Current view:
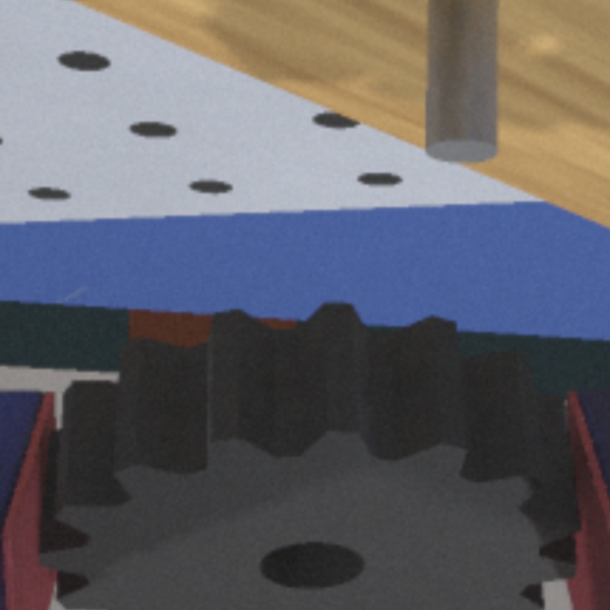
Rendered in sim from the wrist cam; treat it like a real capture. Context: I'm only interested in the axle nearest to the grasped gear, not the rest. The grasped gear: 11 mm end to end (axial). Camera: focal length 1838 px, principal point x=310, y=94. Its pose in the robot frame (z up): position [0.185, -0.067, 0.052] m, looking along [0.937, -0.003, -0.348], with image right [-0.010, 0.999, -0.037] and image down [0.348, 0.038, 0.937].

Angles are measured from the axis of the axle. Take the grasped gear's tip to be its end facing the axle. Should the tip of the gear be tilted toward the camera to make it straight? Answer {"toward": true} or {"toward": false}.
{"toward": true}

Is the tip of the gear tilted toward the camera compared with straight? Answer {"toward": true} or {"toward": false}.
{"toward": false}

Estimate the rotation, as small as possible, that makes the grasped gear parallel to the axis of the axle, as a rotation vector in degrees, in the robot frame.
[3, 19, 0]

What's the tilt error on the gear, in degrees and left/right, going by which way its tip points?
4° left

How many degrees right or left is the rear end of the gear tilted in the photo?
4° right.

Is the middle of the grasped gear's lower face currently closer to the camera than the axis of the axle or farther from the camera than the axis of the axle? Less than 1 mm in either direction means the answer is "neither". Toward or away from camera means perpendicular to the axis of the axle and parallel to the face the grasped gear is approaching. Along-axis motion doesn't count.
closer

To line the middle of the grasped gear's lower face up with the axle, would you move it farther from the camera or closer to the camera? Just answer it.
farther

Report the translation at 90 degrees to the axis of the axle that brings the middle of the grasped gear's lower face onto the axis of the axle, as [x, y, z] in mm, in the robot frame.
[10.7, 13.6, 0.0]
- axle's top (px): x=461, y=151
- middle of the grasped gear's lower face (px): x=309, y=444
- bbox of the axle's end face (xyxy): [425, 140, 498, 163]
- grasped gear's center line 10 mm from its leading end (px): x=311, y=554
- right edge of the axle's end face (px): x=498, y=152
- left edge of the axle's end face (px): x=425, y=151
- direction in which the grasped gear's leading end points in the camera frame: [-0.02, -0.77, 0.64]
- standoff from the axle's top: 30 mm
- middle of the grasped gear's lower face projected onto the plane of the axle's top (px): x=321, y=108
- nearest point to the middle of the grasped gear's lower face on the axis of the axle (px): x=459, y=470
